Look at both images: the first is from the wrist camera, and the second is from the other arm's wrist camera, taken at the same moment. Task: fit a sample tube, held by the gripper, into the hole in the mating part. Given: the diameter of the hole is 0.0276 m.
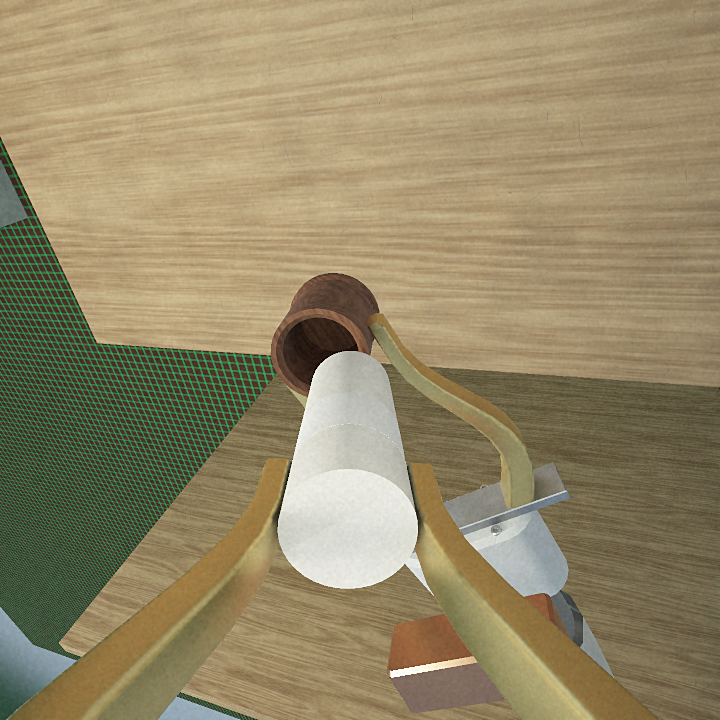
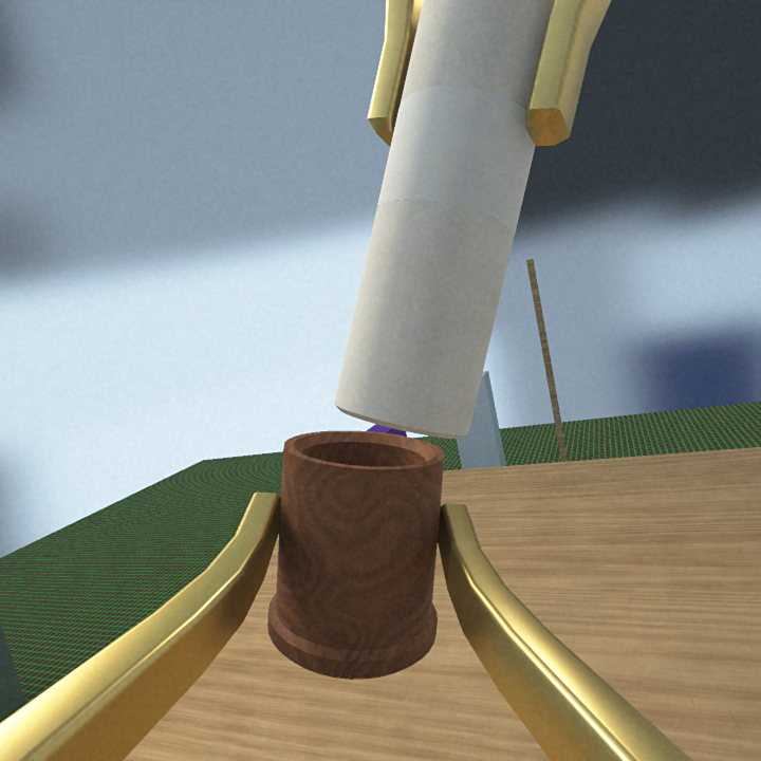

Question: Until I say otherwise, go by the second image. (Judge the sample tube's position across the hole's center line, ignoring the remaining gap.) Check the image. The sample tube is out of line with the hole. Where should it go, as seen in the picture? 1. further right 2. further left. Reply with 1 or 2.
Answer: 2
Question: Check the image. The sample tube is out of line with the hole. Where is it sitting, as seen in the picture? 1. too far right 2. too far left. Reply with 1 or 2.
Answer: 1
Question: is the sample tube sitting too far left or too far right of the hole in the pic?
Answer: too far right
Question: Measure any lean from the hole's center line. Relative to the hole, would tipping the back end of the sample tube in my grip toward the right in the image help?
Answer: No
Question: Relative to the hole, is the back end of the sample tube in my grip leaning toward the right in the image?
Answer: Yes
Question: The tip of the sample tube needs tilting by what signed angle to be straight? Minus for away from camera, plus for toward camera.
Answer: -4°
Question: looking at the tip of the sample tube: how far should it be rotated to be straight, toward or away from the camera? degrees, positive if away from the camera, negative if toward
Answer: +4°
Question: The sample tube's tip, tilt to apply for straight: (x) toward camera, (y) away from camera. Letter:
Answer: y
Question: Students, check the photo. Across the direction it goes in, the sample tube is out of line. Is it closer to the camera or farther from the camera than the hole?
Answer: Closer
